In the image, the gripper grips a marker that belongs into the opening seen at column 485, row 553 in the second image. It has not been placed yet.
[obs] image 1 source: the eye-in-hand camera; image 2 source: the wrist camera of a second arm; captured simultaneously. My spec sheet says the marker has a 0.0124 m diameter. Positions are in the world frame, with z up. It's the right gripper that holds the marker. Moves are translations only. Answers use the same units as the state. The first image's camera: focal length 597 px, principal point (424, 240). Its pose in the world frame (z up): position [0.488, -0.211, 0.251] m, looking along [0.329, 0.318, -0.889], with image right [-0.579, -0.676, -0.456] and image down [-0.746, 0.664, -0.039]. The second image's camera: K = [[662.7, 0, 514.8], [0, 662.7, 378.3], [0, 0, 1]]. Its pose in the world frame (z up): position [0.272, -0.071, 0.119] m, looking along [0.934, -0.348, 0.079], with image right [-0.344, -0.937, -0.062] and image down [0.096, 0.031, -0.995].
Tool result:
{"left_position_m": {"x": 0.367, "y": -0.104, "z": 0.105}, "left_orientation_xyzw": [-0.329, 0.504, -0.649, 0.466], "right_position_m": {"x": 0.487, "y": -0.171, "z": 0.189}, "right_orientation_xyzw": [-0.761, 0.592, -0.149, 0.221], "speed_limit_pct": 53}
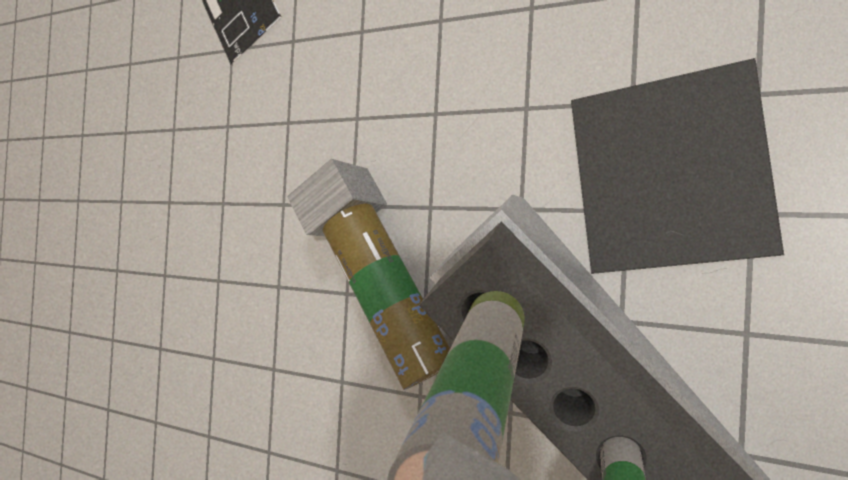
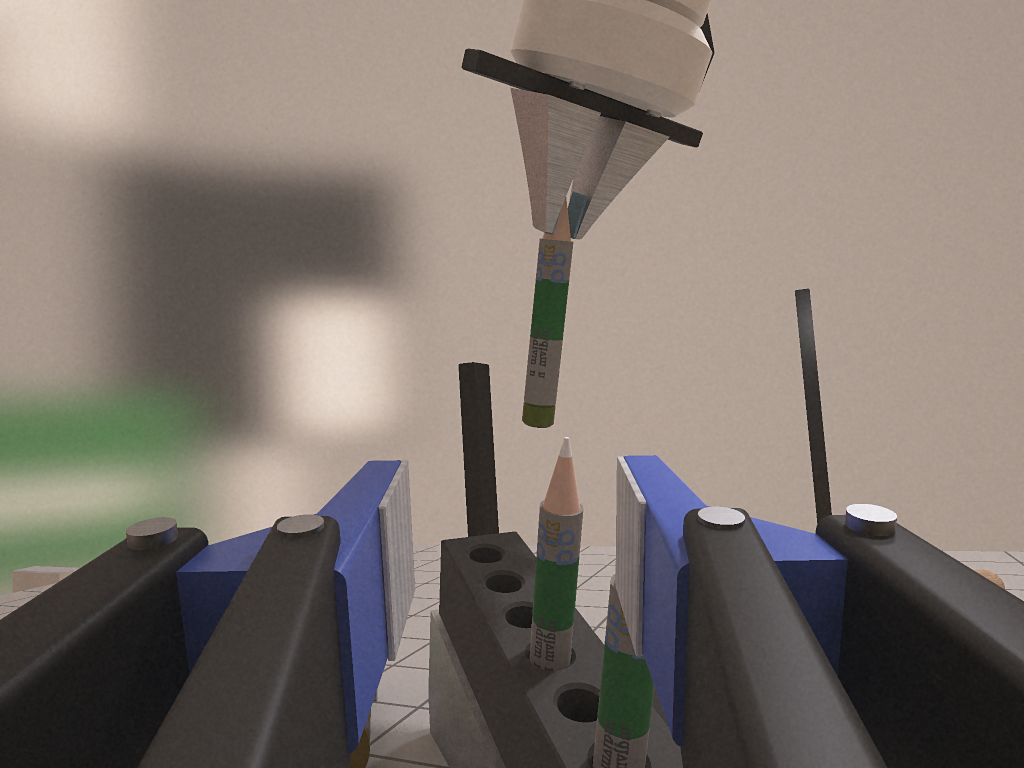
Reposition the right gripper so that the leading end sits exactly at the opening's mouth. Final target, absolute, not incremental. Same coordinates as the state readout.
{"x": 0.499, "y": -0.151, "z": 0.141}
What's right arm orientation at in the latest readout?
[-0.761, 0.592, -0.149, 0.221]
